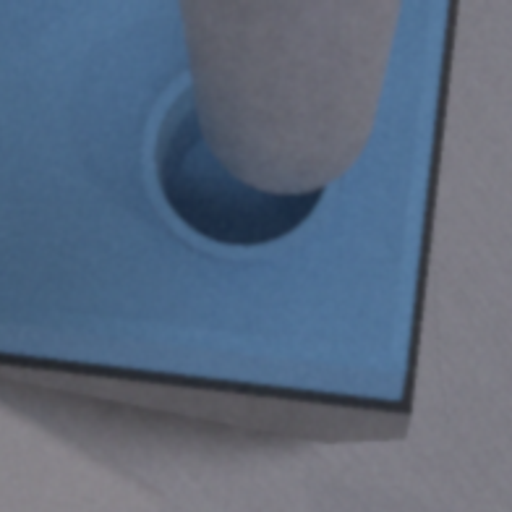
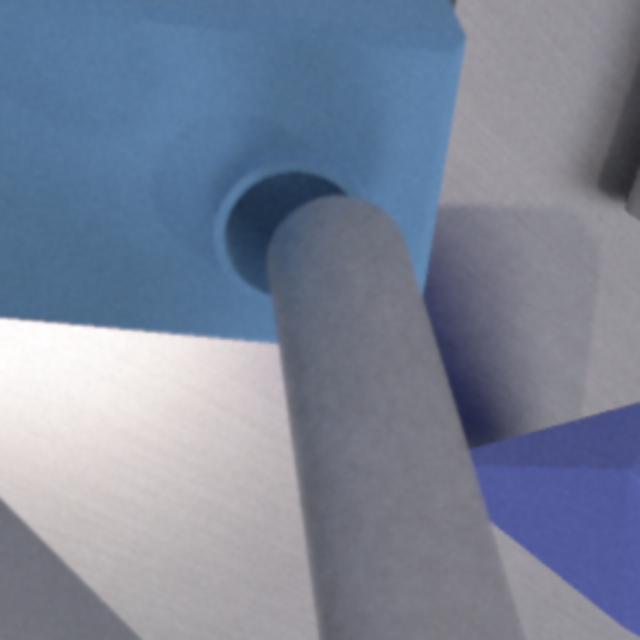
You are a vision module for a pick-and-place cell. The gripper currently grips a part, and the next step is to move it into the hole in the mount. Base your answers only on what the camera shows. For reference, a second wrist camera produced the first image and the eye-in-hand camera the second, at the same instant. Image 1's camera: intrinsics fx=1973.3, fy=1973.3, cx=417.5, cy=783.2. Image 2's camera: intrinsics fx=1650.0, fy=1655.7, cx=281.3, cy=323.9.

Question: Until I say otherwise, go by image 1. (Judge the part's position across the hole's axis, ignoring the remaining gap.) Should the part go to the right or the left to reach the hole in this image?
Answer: The left
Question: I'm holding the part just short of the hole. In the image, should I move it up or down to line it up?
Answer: down
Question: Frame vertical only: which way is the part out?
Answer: Toward the top
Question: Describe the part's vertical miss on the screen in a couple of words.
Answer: Too far up
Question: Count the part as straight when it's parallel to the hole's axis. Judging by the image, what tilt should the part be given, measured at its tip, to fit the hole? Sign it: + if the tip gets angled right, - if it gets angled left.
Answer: 2°
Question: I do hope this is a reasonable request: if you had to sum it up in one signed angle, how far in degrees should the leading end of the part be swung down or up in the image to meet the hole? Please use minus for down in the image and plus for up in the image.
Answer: -3°
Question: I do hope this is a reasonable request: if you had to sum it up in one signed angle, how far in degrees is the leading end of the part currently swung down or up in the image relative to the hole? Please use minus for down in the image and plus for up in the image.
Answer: +3°
